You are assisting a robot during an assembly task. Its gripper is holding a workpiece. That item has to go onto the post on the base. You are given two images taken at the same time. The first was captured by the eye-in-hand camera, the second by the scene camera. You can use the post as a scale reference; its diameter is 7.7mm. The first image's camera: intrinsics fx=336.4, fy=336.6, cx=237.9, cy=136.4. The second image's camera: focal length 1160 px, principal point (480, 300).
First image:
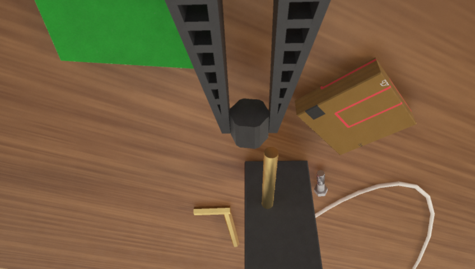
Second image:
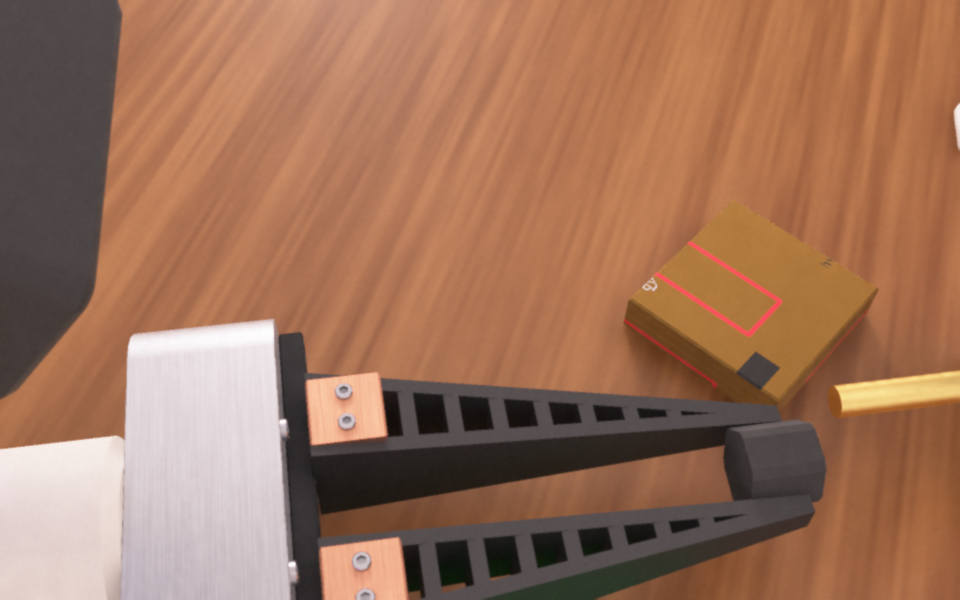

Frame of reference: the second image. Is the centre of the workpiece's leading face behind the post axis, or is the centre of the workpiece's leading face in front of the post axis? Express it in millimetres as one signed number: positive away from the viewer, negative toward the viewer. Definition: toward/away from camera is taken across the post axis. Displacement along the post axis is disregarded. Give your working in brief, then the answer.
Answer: The second image: leading end at (809, 459), post at (834, 402)
The first image: leading end at (249, 134), post at (271, 152)
Let g be the gap along the axis, d the offset away from the second image's camera, and s the offset downward in the second image
s ≈ 12.5 mm
In the second image it looks 7.7 mm out along the axis: 0.92 g + 0.39 d - 0.01 s = 7.7
In the first image it looks 8.4 mm out along the axis: 0.58 g + 0.75 d + 0.31 s = 8.4
Solving: g = 8.8 mm, d = -0.8 mm
Answer: -0.8

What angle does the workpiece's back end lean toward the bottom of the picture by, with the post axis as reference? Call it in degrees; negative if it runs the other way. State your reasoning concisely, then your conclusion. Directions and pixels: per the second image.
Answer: Leading end at (809, 459)
10 mm back along its center line: (768, 465)
If it were straight, that would be at (768, 465)
The difference has a component of 0.0 px toward the bottom of the picture
At about 4.38 px/mm, that's 0.0 / 4.38 = 0.0 mm
Its back end leans asin(0.0 / 10) = 0° that way
Answer: 0

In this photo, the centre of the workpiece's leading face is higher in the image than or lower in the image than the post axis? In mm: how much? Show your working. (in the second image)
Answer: Leading end at (809, 459), post at (834, 402)
Gap along the axis ≈ 8.8 mm
Pushed straight on, it lands at (845, 455)
Its miss has a component of 54.0 px toward the bottom of the picture
Scale that way ≈ 4.31 px/mm
Offset = 54.0 / 4.31 = 12.5 mm
Answer: Lower, 12.5 mm
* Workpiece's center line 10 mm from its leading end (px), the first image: (249, 122)
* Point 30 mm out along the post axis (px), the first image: (273, 114)
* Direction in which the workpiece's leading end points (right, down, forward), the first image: [0.03, 0.62, 0.79]
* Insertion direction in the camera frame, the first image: [0.03, 0.62, 0.79]
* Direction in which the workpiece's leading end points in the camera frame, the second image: [0.99, -0.11, 0.12]
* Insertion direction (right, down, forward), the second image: [0.99, -0.11, 0.12]
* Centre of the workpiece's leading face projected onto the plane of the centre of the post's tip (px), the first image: (249, 144)

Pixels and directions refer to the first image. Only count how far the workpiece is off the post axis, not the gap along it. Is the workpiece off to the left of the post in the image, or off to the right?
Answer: It's off to the left.

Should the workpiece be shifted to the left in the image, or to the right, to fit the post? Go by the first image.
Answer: It should be shifted to the right.
